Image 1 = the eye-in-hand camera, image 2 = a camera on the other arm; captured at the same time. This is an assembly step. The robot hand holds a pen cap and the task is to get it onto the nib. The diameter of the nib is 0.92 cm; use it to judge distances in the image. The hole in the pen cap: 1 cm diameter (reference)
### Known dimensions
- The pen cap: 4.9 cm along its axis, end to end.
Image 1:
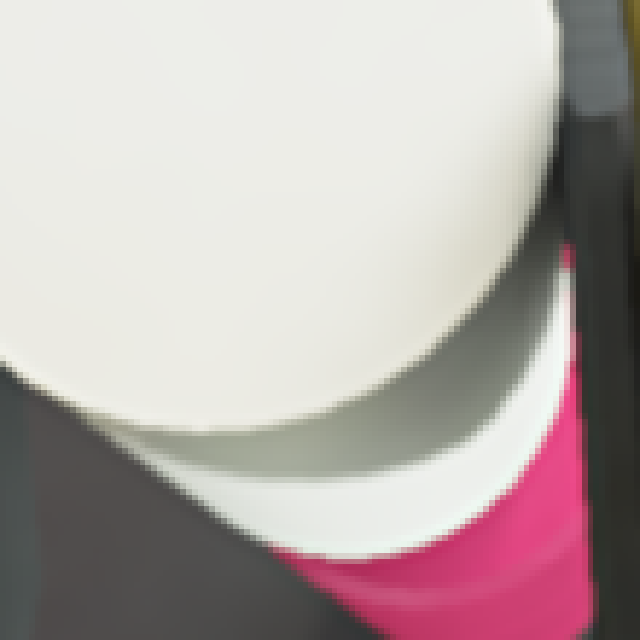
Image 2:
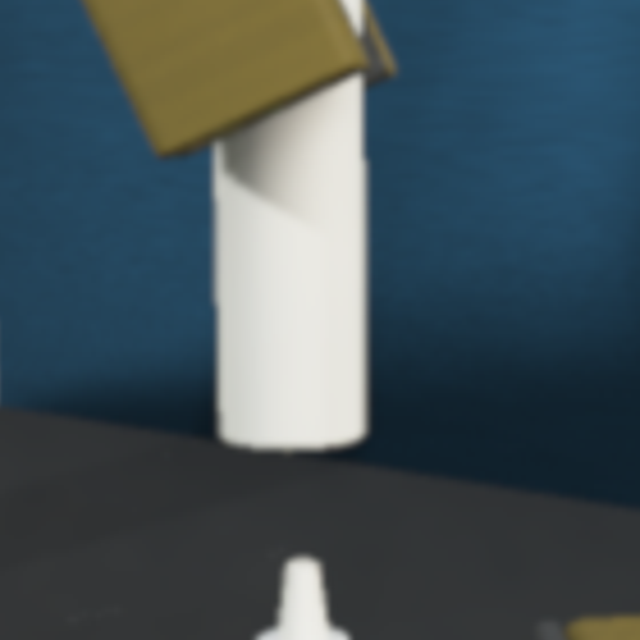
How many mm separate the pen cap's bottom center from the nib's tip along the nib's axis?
11.7 mm
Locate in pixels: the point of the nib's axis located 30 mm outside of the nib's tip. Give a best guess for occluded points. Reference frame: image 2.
x=299, y=232
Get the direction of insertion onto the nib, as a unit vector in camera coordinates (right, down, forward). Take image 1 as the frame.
[0.01, 0.31, 0.95]
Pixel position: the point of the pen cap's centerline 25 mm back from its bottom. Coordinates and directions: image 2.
x=288, y=153
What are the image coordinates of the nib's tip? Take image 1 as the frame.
x=399, y=333
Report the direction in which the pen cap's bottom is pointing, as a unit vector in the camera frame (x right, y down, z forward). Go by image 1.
[0.01, 0.31, 0.95]
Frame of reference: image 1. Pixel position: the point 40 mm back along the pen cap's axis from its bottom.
x=251, y=145
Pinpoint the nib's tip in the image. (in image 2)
x=302, y=564
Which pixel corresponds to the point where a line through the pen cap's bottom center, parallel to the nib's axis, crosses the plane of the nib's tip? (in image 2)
x=293, y=561
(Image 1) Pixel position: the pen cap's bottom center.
x=350, y=330
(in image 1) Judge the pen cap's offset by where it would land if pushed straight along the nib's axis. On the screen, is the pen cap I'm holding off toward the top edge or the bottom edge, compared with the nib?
bottom
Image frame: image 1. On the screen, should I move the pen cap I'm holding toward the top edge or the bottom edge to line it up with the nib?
top
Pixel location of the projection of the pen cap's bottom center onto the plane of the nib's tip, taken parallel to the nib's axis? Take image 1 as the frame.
x=369, y=366
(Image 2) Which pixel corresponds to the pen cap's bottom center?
x=292, y=435
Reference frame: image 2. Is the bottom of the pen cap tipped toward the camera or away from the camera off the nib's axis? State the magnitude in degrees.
0°
